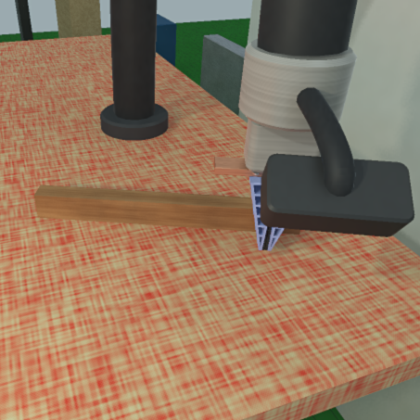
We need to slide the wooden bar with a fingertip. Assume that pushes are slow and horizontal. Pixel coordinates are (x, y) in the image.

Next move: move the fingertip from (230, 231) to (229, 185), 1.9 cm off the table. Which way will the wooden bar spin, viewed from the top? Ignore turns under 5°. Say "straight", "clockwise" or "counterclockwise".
counterclockwise
